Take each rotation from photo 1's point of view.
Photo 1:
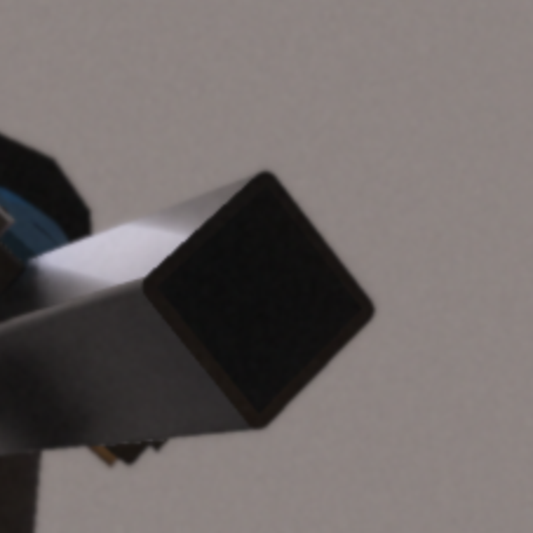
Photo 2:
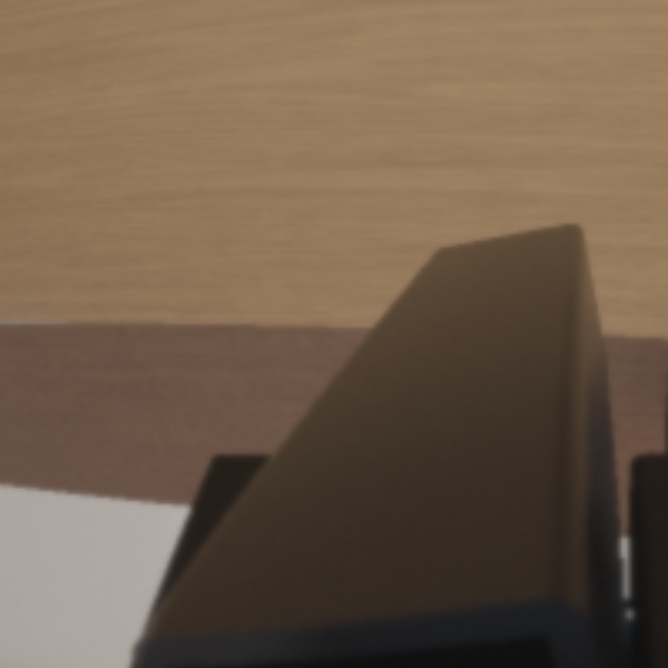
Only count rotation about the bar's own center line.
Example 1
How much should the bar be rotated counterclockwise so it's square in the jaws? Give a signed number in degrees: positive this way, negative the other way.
10
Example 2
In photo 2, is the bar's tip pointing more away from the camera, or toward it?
Away
